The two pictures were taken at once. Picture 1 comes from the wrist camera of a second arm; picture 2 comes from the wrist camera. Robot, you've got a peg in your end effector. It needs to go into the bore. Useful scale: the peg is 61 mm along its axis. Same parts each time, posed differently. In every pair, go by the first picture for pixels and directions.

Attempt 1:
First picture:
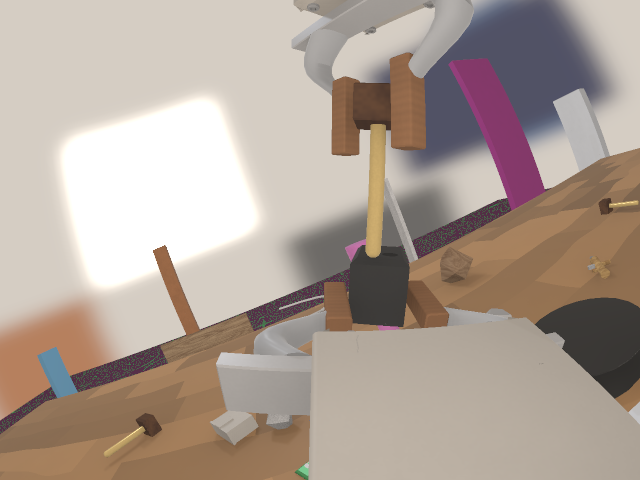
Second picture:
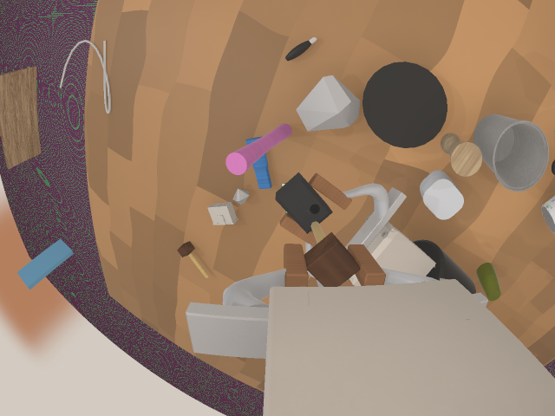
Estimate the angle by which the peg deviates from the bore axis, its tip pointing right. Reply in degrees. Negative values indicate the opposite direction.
-0.5
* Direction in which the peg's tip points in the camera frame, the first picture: [-0.03, 0.99, 0.16]

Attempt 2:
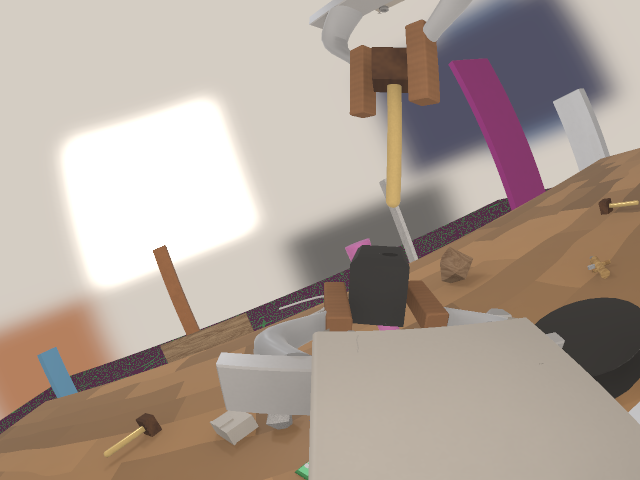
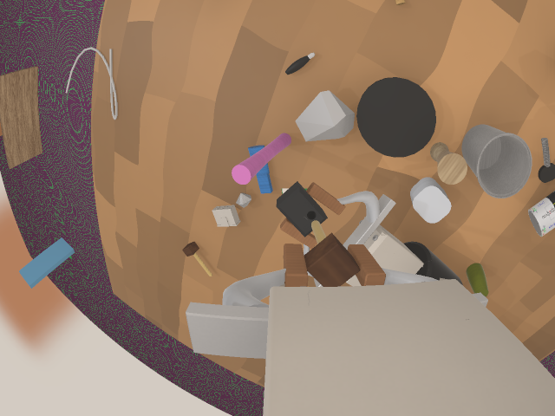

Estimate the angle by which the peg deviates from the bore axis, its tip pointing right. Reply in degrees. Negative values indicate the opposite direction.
0.0
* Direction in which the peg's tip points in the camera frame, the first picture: [-0.02, 0.99, 0.16]

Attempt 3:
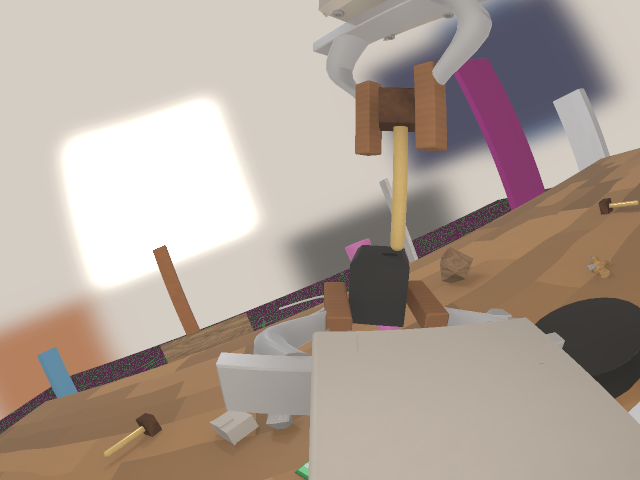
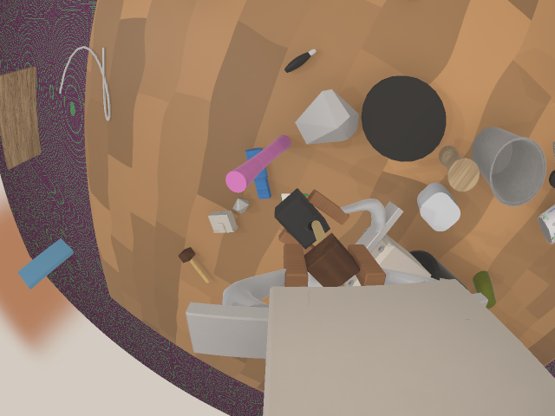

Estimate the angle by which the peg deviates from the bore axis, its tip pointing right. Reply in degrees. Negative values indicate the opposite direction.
0.3
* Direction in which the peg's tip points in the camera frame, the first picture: [-0.02, 0.99, 0.16]

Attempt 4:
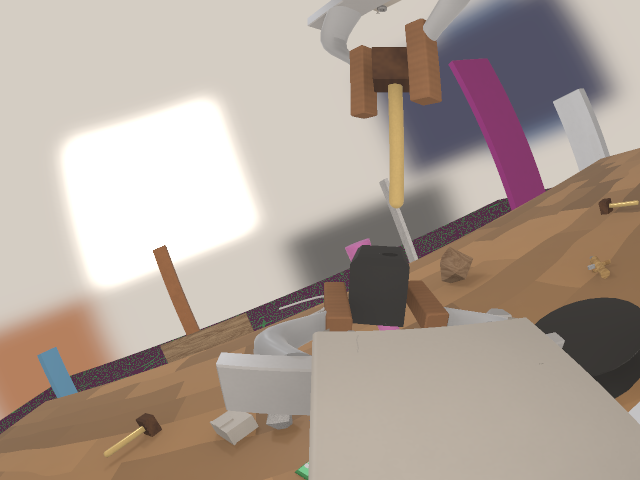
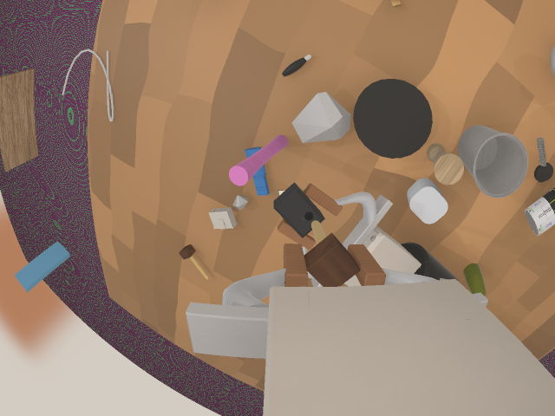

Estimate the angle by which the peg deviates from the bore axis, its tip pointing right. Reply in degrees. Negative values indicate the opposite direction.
1.2
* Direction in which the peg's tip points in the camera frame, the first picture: [0.00, 0.99, 0.16]

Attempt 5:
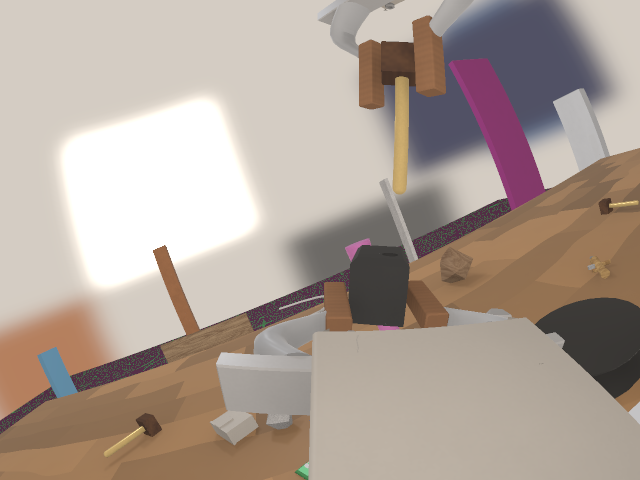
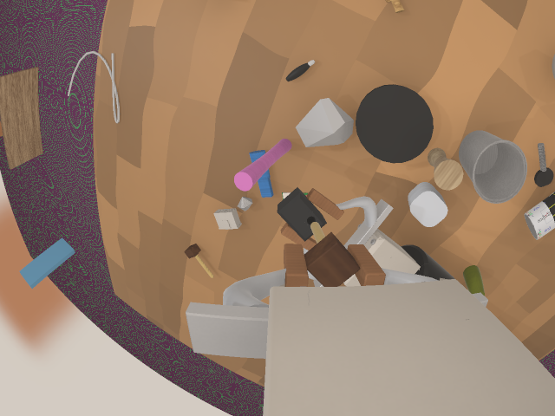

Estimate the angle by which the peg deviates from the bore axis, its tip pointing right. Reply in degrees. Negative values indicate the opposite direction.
-1.1
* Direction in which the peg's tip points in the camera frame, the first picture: [-0.05, 0.99, 0.15]
